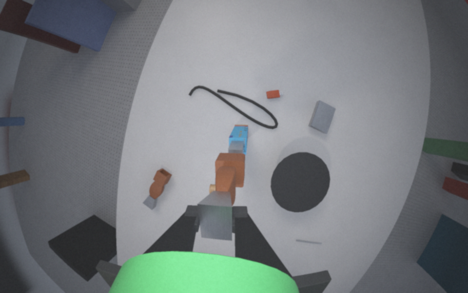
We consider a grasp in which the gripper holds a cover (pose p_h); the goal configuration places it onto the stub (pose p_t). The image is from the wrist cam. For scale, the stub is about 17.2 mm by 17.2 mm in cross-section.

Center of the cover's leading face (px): (232, 165)
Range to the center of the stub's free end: 22.0 cm
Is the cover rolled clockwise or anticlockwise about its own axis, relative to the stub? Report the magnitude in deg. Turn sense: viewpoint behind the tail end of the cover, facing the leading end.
0°
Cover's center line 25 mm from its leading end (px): (229, 175)
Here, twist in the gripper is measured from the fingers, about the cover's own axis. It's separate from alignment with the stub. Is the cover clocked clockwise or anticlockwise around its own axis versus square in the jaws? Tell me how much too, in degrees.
0°
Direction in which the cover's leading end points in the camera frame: [0.11, -0.31, 0.94]
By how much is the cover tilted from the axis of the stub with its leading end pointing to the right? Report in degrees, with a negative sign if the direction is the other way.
0
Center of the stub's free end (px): (234, 156)
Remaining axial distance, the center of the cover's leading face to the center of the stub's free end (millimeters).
Hard to tell from this far: about 20 to 43 mm. A closer look would settle it.
